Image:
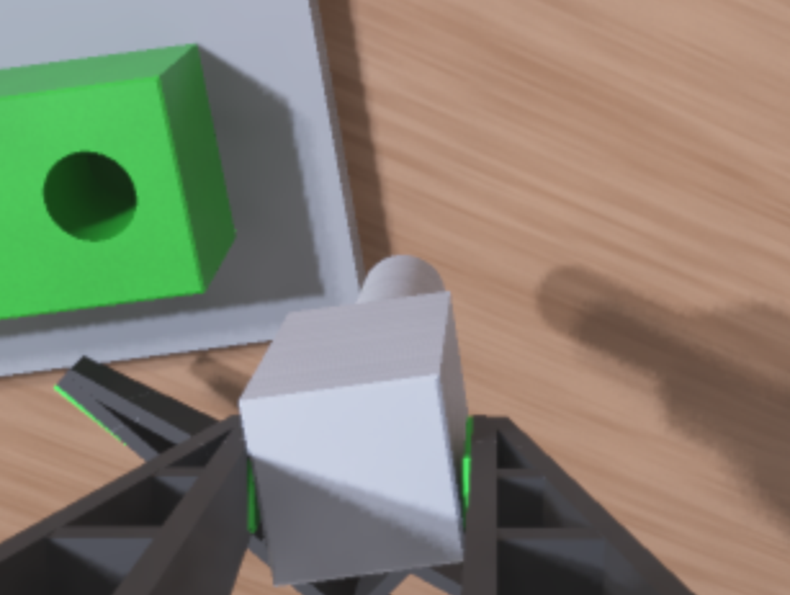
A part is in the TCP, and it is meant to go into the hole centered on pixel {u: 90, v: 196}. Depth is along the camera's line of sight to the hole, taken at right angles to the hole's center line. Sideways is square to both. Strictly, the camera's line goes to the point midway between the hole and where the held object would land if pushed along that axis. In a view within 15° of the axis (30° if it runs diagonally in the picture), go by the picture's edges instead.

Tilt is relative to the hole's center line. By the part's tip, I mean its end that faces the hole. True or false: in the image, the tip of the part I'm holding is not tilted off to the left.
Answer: True
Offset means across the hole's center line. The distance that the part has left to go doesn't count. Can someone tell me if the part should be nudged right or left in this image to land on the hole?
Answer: It should be nudged left.
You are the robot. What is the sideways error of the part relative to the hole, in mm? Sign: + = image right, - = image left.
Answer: +55 mm
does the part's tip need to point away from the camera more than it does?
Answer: no
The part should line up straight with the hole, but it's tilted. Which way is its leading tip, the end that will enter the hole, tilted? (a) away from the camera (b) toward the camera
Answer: a
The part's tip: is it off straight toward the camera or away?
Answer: Away, by 4°.
